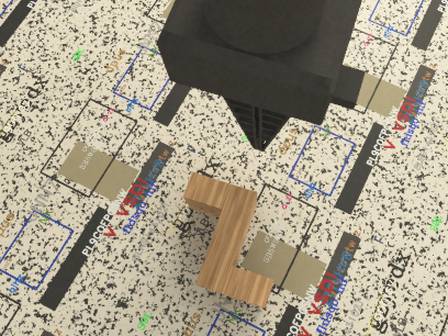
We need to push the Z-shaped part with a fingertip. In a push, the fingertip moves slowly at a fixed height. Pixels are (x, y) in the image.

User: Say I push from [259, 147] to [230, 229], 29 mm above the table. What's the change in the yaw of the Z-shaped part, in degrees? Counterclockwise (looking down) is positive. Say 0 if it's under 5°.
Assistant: 0

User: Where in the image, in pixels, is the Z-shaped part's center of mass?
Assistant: [228, 241]

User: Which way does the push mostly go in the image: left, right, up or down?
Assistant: down
